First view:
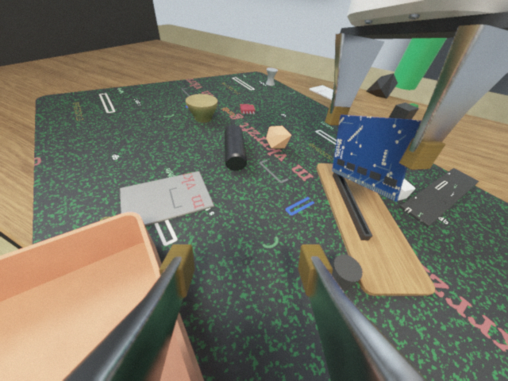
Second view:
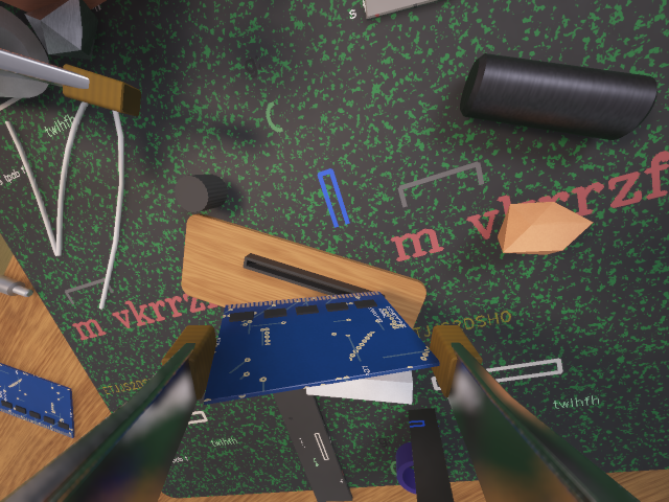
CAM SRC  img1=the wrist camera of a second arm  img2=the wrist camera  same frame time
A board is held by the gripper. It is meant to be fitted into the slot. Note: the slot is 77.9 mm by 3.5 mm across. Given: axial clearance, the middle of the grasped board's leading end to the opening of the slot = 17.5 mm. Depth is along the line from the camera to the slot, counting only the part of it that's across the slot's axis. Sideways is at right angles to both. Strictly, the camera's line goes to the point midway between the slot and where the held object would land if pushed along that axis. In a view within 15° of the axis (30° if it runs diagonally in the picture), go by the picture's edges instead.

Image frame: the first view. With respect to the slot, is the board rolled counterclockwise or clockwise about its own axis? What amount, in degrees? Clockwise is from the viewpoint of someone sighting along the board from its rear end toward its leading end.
Counterclockwise, 13.4 degrees
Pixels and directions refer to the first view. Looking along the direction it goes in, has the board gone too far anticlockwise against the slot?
Yes
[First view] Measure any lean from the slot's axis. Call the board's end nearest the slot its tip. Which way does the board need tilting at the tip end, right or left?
Left
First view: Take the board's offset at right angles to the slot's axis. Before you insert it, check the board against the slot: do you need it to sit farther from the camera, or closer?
Closer
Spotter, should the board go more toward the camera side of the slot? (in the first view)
Yes
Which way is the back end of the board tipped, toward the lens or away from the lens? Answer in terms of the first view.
Away from the lens
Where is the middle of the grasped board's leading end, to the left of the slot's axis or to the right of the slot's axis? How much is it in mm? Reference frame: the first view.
Left, 1.1 mm
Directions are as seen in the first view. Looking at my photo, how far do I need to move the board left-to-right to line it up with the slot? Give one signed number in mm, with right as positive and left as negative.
+1.1 mm
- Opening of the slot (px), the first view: (350, 198)
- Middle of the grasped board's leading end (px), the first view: (358, 183)
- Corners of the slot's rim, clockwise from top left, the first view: (336, 171), (339, 171), (370, 234), (366, 234)
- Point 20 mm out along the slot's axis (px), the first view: (360, 183)
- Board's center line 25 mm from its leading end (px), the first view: (364, 155)
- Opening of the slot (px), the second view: (312, 283)
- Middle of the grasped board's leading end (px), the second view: (307, 298)
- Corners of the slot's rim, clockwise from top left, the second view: (247, 260), (381, 302), (379, 307), (246, 265)
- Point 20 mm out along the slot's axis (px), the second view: (302, 300)
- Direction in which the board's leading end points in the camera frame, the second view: [-0.24, -0.31, 0.92]
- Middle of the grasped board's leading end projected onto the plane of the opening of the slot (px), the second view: (315, 284)
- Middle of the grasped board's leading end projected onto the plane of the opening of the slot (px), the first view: (350, 197)
